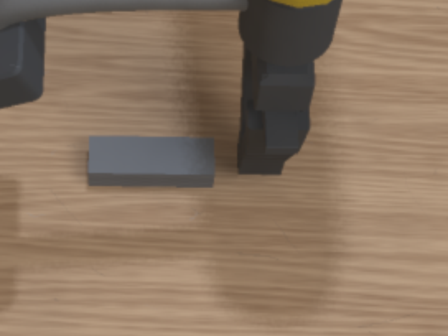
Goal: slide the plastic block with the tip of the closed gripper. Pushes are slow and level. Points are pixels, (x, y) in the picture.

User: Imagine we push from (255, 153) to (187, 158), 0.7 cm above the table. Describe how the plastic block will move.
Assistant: It slides along with almost no turn.
